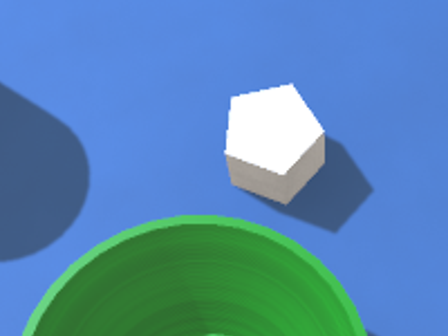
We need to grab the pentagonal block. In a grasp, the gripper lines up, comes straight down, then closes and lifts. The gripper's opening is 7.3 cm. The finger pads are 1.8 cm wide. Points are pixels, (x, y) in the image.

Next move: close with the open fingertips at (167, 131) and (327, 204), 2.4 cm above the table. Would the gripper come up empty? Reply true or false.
false
